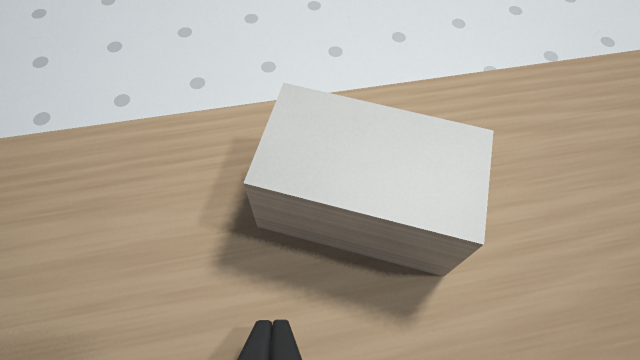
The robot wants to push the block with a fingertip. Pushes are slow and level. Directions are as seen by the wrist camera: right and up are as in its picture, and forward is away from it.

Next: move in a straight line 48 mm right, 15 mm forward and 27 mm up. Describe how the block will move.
It slides, and turns counterclockwise by about 20° (seen from above).
